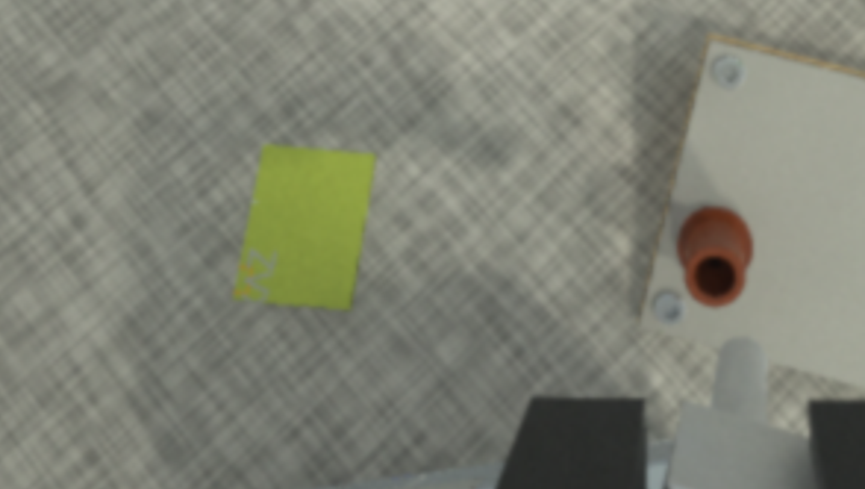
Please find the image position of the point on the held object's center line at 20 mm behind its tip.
(738, 415)
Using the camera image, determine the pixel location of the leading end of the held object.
(742, 361)
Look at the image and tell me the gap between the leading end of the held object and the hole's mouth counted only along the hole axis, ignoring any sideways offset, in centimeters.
4.16
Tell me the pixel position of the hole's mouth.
(714, 277)
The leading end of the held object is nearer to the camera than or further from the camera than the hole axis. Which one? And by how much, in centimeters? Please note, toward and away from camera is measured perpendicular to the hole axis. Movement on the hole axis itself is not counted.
0.01 cm further
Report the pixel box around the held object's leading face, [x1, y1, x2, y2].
[717, 336, 767, 386]
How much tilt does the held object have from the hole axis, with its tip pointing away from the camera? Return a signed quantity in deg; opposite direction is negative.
1.4
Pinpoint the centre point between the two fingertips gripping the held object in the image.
(728, 477)
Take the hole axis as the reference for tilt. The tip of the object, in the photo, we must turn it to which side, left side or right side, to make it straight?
left
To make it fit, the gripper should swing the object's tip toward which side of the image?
Left
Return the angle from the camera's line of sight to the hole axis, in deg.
16.1
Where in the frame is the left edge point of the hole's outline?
(694, 277)
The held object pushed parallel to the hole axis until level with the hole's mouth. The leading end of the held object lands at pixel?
(736, 277)
